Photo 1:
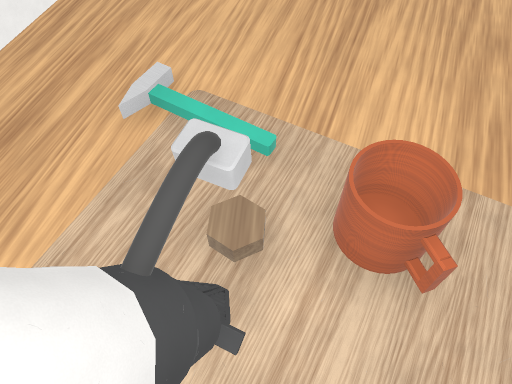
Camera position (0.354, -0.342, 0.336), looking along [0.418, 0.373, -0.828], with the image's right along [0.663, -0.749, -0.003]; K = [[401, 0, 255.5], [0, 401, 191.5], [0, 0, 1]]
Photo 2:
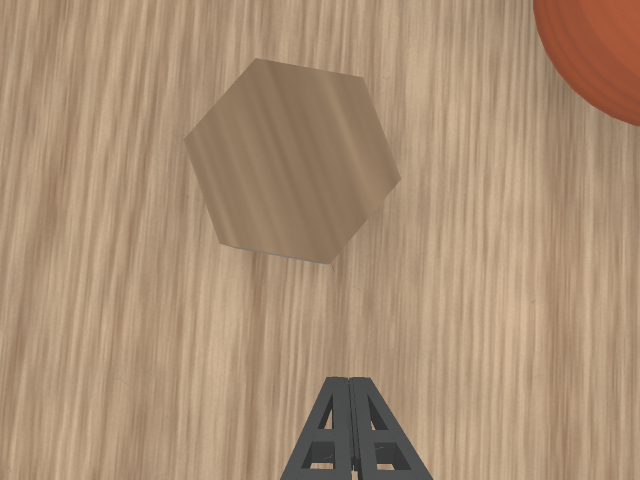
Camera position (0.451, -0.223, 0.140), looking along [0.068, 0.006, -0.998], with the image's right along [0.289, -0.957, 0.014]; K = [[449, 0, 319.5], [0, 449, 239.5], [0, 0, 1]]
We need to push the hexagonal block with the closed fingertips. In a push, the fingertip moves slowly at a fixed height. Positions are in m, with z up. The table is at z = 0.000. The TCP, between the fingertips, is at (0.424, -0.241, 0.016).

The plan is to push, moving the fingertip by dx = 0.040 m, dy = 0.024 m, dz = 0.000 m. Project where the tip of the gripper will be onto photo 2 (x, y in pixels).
(306, 219)

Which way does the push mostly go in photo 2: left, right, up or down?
up

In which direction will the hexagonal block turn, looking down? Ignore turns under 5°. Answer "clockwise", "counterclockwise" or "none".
none
